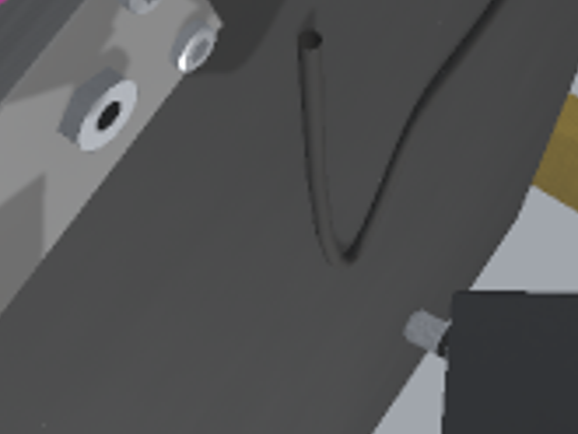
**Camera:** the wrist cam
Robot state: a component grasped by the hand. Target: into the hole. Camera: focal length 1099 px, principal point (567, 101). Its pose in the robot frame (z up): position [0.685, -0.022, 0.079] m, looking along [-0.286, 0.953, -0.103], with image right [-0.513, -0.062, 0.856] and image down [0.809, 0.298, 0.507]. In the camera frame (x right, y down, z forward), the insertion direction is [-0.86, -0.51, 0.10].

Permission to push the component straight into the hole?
Not yet. Swing the component's back end 5 degrees down in the image and 9 degrees away from the camera, pivoting on its leading end. Shift the component 1.6 mm up in the image and 1.3 mm towards the camera. Then guide it straight in.
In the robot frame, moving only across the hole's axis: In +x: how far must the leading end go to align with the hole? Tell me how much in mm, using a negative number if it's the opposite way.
-1.6
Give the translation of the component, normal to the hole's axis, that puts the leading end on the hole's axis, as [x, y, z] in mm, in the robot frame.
[-1.6, -1.4, 0.0]
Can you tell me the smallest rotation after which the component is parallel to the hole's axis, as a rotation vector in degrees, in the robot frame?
[-9, 4, 0]
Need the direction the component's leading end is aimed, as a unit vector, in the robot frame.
[0.08, 0.15, -0.99]
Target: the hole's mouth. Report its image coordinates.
(108, 115)
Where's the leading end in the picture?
(410, 323)
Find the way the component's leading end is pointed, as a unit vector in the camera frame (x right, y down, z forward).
[-0.89, -0.39, 0.22]
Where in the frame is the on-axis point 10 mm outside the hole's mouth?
(182, 162)
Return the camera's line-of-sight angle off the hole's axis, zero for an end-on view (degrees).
65 degrees
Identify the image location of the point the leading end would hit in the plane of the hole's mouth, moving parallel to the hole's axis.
(103, 130)
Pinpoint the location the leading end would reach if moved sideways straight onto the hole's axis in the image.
(417, 308)
